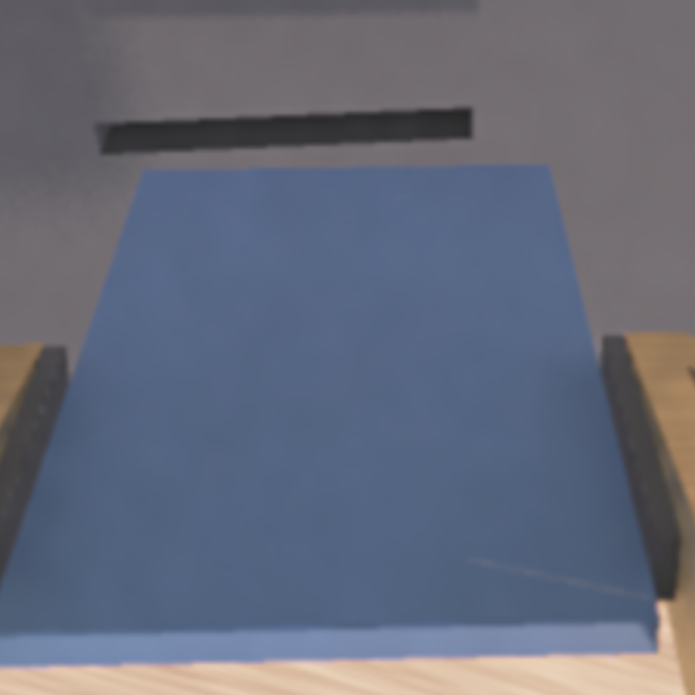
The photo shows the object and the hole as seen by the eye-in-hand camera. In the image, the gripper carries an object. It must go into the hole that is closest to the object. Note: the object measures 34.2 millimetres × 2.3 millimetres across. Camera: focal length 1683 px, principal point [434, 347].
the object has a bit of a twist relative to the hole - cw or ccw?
cw
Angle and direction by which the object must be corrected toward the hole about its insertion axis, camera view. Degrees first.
2° counterclockwise
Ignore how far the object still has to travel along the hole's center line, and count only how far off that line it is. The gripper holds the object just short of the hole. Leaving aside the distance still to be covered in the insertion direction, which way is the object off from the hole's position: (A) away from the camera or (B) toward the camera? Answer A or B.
B
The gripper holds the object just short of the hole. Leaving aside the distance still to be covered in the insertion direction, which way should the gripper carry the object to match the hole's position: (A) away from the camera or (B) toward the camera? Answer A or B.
A
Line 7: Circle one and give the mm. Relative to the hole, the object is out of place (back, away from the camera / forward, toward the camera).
Forward, toward the camera, 1.8 mm
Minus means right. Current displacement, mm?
-5.9 mm
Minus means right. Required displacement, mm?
5.9 mm
